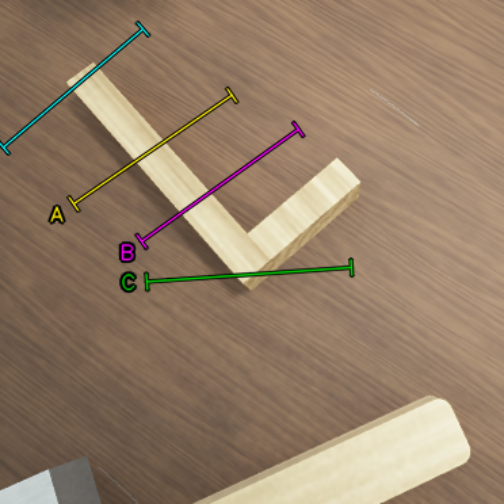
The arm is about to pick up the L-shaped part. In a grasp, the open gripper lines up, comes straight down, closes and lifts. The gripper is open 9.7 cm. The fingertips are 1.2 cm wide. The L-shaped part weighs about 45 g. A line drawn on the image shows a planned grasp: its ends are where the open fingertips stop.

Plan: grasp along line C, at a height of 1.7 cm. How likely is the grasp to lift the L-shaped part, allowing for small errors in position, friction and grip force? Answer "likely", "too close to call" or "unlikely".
unlikely
